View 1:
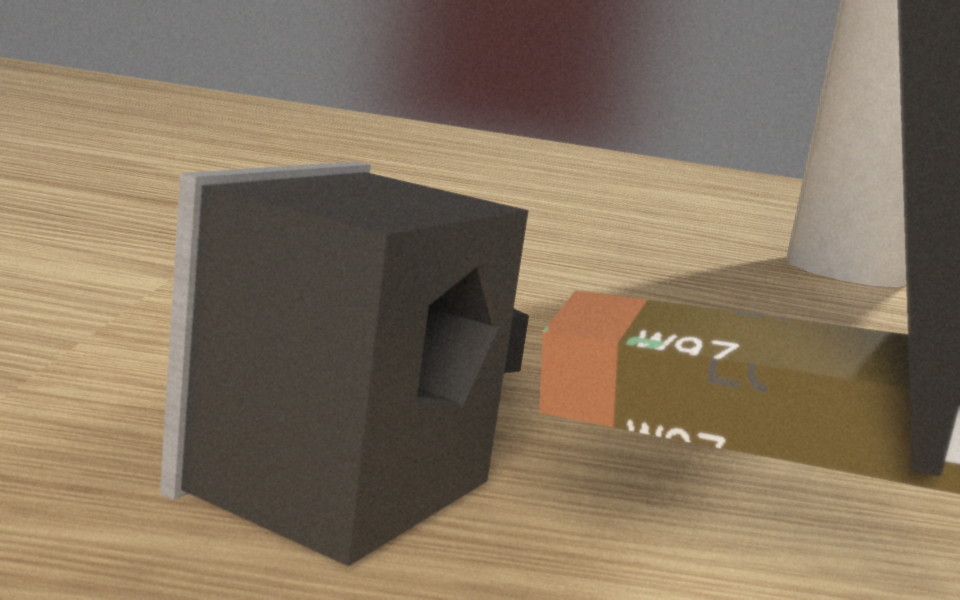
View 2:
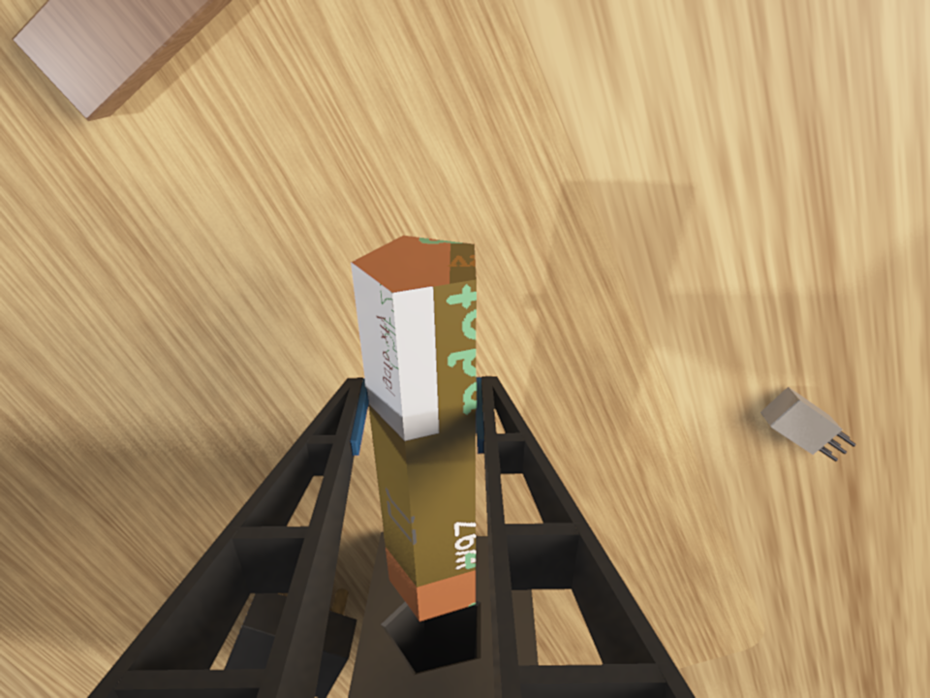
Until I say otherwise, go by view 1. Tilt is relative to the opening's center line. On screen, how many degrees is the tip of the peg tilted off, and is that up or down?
7.0°, down
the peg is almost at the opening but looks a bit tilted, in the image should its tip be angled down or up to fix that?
its tip should be angled up.
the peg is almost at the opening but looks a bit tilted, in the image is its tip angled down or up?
its tip is angled down.
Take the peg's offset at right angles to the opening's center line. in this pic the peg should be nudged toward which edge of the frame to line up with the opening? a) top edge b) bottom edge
b
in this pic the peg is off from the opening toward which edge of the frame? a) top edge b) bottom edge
a
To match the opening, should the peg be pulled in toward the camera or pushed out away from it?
Pushed out
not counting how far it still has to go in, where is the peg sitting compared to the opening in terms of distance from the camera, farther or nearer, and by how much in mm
nearer, 1.0 mm
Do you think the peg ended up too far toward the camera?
Yes
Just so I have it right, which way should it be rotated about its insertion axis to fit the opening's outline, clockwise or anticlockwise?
Clockwise
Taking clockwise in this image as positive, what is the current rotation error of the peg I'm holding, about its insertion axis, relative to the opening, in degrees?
-2.1°
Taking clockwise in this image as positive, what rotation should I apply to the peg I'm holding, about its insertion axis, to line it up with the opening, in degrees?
+2.1°
